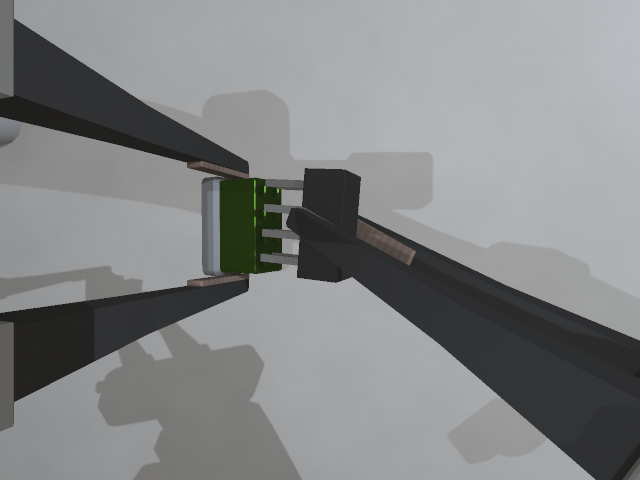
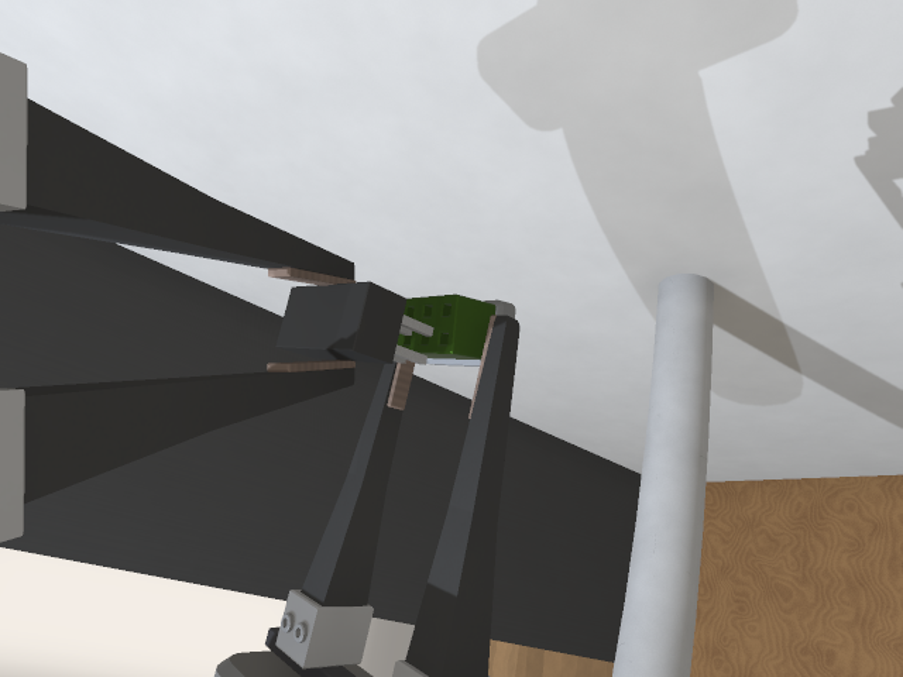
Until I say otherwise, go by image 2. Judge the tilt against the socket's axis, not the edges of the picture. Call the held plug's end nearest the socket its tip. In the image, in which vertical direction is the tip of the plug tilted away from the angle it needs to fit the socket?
Down
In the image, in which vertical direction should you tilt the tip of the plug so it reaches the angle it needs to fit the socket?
Up
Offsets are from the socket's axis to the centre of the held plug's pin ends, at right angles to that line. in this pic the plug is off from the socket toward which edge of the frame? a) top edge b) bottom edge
b
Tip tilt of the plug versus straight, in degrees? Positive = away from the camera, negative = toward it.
+4°
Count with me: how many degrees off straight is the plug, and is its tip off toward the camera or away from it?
4 degrees, away from the camera.
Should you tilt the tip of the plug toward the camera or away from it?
toward
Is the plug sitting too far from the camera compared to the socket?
Yes
